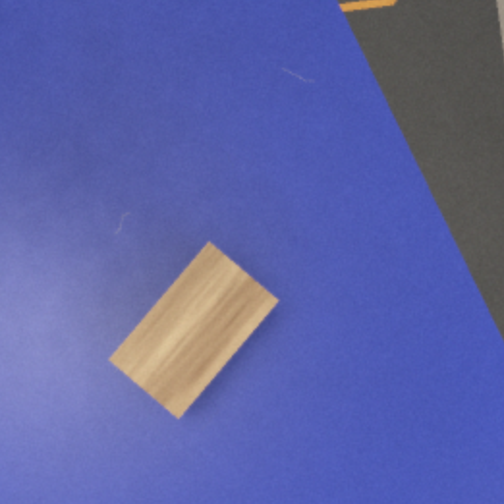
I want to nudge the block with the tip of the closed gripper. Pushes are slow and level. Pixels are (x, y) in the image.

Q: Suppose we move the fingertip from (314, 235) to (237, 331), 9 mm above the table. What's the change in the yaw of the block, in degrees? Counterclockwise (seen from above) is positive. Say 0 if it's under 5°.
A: -16
